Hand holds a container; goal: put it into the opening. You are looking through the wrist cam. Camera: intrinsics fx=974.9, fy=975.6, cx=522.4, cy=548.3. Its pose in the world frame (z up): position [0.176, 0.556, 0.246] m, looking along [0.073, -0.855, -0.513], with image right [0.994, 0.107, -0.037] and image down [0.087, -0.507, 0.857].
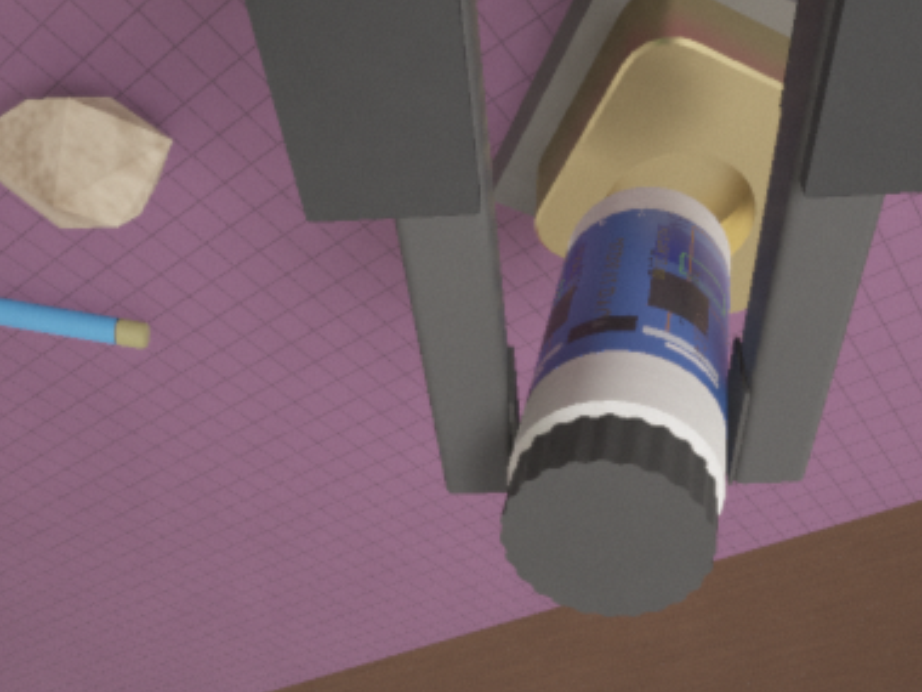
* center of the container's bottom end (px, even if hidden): [647, 261]
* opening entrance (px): [676, 218]
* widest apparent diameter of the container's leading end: 146 px
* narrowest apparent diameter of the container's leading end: 133 px
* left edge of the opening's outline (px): [600, 226]
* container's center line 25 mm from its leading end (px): [639, 319]
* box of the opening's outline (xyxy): [600, 152, 755, 276]
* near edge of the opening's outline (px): [674, 153]
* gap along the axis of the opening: 30.3 mm
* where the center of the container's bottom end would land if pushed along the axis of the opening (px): [644, 176]
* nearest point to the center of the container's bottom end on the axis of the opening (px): [682, 303]
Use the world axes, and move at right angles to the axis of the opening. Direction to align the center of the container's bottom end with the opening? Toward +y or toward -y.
-y
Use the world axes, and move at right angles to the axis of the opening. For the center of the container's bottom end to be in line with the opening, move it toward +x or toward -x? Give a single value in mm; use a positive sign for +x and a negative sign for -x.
11.2
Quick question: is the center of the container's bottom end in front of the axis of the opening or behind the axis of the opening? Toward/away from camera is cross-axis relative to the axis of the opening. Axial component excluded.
in front
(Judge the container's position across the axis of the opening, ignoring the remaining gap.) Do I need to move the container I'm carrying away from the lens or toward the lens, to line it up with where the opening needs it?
I need to move it away from the lens.
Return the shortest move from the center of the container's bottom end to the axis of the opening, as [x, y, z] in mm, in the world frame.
[11.2, -11.7, 0.0]
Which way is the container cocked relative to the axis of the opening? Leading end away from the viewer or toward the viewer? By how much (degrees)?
15 degrees away
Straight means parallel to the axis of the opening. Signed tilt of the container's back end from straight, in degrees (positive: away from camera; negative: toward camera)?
-15°
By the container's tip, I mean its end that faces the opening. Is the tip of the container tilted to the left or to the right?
The tip is tilted to the right.
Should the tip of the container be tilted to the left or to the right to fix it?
The tip should be tilted to the left.
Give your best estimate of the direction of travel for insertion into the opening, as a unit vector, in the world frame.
[0.00, 0.00, -1.00]
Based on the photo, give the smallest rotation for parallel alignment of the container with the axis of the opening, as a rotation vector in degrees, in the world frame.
[13, 9, 0]
